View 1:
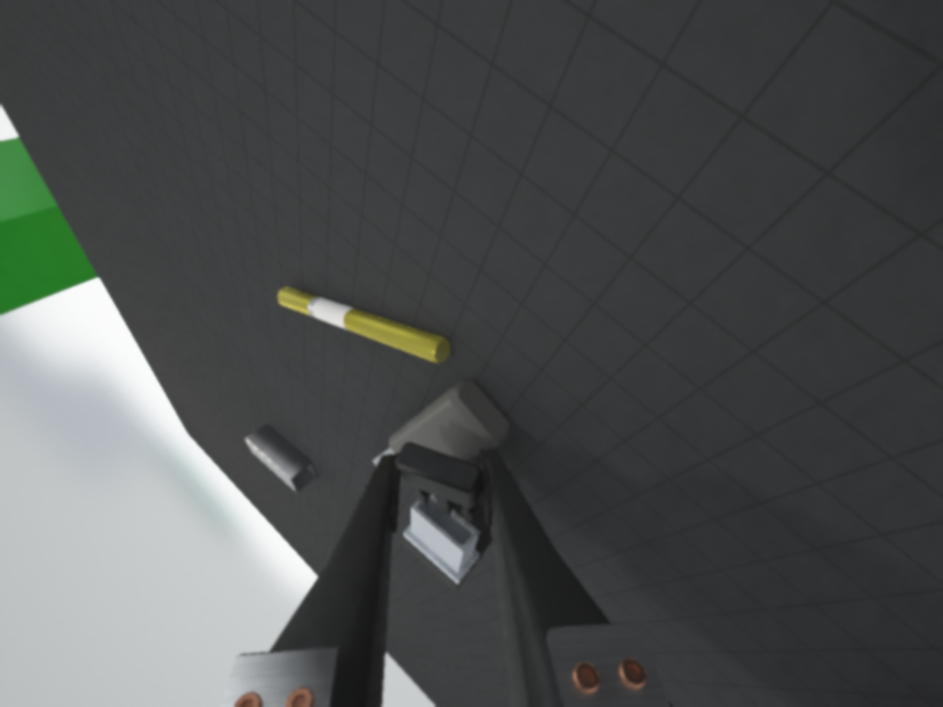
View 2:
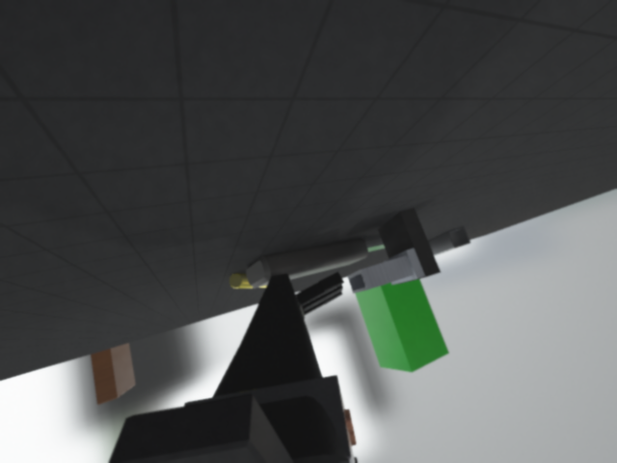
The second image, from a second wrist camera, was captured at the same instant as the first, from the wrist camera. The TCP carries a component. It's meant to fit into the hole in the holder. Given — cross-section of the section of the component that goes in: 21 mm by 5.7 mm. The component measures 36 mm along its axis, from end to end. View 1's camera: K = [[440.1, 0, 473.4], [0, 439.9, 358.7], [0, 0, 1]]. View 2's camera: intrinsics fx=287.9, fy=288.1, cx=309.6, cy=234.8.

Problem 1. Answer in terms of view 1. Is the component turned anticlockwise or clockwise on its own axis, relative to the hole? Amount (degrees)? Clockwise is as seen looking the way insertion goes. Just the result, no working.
17° anticlockwise
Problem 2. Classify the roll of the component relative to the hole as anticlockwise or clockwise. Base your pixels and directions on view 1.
anticlockwise
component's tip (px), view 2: (340, 283)
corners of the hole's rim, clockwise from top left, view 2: (348, 278), (360, 272), (365, 287), (352, 290)
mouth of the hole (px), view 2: (356, 282)
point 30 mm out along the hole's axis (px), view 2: (296, 301)
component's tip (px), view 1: (448, 505)
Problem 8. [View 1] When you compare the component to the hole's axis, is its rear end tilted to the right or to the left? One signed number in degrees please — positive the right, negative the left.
-8
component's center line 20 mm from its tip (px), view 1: (442, 485)
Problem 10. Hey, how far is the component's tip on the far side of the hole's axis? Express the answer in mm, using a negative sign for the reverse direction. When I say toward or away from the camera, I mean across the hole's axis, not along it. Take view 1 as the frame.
1.8
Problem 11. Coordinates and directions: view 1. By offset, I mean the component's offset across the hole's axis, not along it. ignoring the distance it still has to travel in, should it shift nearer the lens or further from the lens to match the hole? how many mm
nearer the lens, 1.8 mm
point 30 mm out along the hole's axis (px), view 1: (450, 480)
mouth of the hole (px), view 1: (444, 519)
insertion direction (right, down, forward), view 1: [-0.11, 0.67, 0.73]
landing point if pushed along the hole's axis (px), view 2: (354, 279)
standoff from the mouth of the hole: 7.5 mm
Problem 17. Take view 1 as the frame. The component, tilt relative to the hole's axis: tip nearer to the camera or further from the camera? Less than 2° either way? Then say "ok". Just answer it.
further
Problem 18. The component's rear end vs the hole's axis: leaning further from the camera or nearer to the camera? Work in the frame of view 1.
nearer
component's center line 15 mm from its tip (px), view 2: (312, 298)
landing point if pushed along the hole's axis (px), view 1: (446, 514)
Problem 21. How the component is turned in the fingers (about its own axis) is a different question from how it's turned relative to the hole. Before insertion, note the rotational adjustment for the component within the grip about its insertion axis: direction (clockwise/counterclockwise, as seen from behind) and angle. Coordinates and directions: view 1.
Counterclockwise, 25°
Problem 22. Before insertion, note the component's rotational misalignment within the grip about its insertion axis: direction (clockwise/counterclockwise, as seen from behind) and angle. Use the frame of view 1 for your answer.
Clockwise, 25°
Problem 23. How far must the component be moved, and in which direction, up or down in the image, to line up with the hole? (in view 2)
1.8 mm down
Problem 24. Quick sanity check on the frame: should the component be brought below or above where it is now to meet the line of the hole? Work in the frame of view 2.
Below
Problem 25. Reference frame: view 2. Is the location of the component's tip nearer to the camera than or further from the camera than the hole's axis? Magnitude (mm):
0.6 mm further
